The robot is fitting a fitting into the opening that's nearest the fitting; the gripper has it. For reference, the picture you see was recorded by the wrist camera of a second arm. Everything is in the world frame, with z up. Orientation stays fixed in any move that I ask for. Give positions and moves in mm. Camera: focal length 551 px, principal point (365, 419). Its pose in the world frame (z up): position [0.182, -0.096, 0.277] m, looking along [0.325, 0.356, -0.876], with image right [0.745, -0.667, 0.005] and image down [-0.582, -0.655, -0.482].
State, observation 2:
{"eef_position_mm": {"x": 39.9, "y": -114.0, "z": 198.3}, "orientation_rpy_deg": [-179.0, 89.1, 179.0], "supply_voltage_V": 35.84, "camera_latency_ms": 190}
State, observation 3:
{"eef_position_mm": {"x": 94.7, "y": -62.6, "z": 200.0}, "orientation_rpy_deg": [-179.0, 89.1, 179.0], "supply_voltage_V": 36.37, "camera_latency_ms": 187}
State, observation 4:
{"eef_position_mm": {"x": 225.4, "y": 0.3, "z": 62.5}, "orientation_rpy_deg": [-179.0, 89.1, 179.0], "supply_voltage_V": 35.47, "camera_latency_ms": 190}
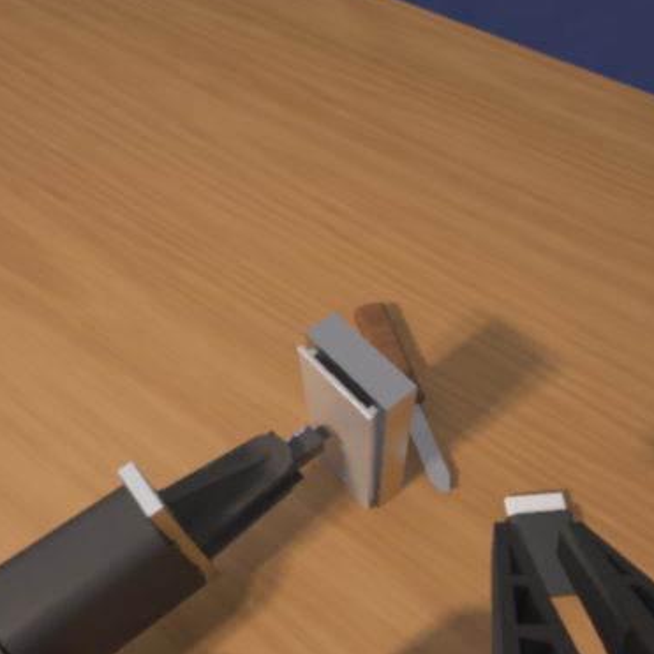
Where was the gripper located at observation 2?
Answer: {"x": 39.9, "y": -114.0, "z": 198.3}

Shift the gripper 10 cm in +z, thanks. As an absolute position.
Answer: {"x": 225.4, "y": 0.3, "z": 162.5}

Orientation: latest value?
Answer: [-179.0, 89.1, 179.0]
